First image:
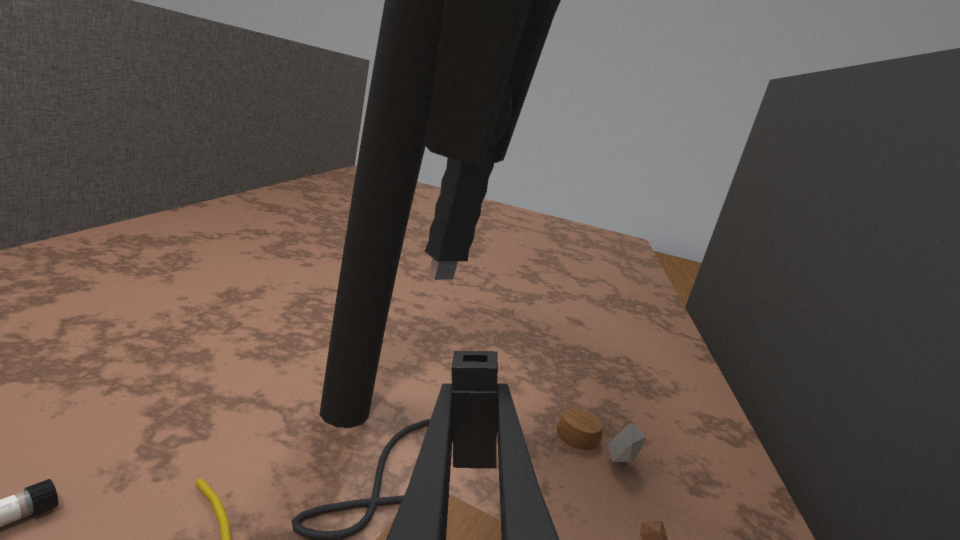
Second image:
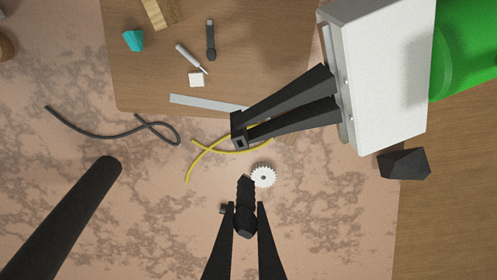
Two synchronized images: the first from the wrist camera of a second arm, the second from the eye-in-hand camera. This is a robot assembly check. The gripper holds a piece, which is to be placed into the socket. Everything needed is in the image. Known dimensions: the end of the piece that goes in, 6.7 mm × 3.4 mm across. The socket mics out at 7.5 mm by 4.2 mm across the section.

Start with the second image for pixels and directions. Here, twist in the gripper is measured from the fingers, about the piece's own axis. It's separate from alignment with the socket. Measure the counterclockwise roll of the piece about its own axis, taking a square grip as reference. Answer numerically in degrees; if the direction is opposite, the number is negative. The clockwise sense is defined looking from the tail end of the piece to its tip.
-32

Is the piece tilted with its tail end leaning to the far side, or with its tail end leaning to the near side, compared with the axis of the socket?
near side

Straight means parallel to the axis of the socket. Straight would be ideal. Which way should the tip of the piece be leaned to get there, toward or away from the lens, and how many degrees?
Toward the lens, 14°

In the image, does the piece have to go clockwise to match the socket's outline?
Yes.

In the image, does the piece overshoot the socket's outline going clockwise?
No.

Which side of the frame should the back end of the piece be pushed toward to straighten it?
Right

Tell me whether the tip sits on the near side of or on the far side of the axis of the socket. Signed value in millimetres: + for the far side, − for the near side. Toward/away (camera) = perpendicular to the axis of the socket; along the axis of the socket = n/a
+9.8

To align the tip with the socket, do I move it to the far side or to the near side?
near side
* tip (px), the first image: (440, 277)
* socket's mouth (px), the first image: (475, 358)
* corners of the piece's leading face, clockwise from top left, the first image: (428, 275), (446, 274), (453, 279), (434, 280)
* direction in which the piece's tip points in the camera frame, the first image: [-0.26, 0.91, 0.33]
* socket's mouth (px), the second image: (240, 143)
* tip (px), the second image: (246, 176)
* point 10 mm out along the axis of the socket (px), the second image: (240, 152)
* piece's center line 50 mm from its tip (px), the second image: (245, 225)
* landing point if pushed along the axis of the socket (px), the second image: (243, 152)
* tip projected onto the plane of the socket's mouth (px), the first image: (442, 357)
